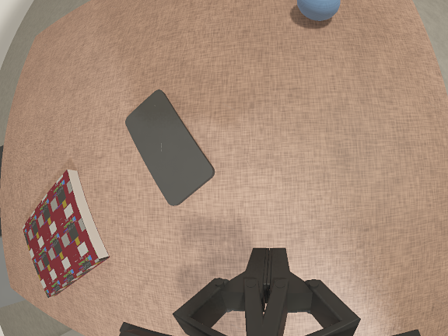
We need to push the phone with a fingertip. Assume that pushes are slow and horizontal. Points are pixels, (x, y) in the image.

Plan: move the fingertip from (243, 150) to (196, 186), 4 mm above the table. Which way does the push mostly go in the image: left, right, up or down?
left

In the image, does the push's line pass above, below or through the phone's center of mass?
Below it

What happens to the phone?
It slides, and turns clockwise by about 20° (seen from above).
